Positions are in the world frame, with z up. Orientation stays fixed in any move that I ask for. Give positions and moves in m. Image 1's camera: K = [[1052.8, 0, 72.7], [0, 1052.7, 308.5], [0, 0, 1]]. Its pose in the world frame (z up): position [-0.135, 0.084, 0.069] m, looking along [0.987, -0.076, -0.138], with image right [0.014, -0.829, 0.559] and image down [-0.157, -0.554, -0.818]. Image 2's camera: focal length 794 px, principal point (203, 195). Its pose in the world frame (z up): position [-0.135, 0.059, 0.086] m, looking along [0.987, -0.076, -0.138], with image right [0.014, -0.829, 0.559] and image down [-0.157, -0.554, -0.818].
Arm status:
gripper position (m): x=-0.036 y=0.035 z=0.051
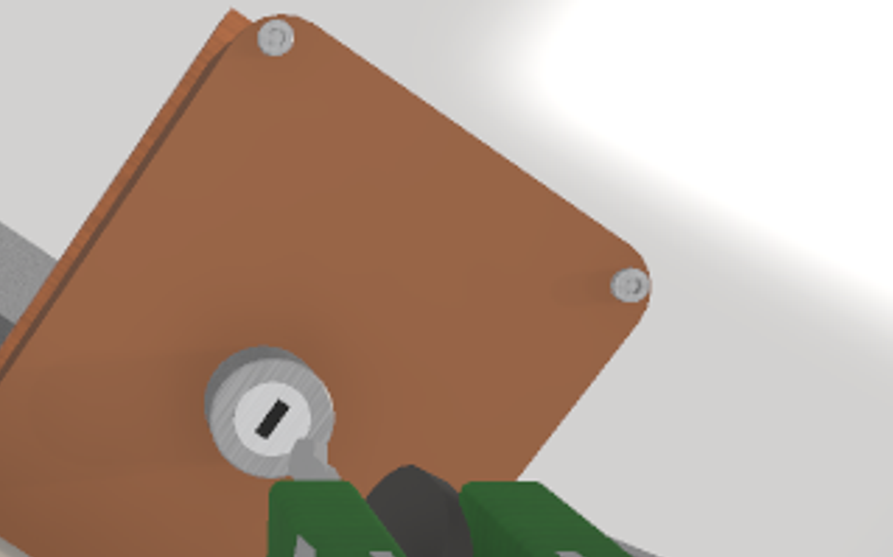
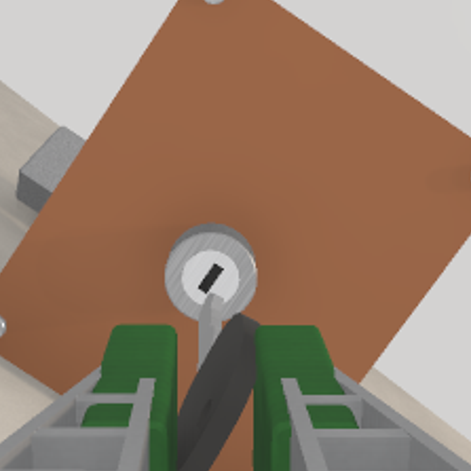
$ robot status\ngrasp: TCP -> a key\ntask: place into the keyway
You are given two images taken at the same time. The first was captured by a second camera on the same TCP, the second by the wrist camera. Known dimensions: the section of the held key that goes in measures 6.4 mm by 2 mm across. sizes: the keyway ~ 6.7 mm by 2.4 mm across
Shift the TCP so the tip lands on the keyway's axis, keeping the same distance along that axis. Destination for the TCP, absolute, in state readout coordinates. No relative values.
x=-0.036 y=0.035 z=0.049
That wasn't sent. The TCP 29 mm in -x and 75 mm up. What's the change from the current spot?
x=-0.029 y=0.000 z=0.075
